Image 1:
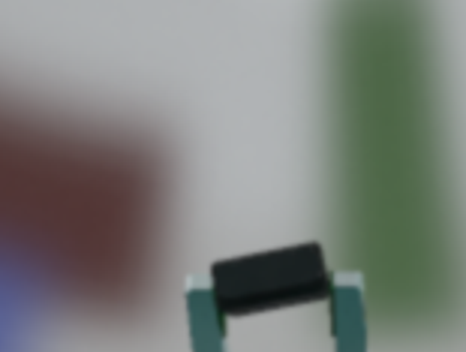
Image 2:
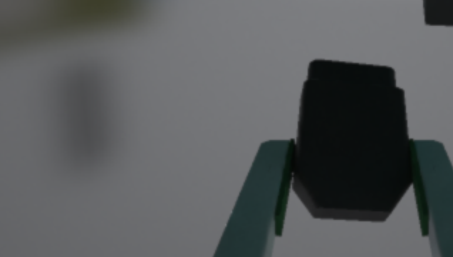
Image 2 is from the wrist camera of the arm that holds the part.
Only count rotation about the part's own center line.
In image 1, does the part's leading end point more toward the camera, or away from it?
Toward
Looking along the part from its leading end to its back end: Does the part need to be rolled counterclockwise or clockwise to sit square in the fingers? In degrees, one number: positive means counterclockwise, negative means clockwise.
-11
